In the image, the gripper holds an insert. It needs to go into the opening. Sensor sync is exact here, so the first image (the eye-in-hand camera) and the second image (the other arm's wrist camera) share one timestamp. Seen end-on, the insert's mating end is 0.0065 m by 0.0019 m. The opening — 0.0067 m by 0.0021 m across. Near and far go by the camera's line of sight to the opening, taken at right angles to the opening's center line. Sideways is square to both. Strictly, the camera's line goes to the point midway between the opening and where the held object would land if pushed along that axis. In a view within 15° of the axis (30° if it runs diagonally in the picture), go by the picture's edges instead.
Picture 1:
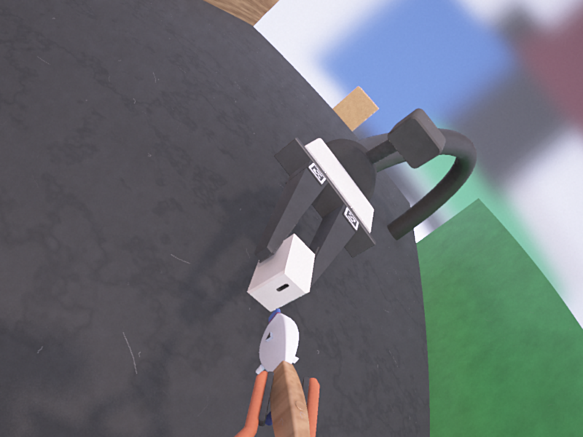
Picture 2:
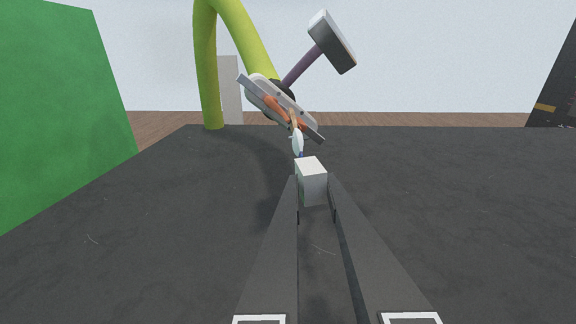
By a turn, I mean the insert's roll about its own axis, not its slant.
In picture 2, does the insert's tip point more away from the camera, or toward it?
Toward
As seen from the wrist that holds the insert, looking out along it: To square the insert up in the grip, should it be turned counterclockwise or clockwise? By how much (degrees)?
29° counterclockwise
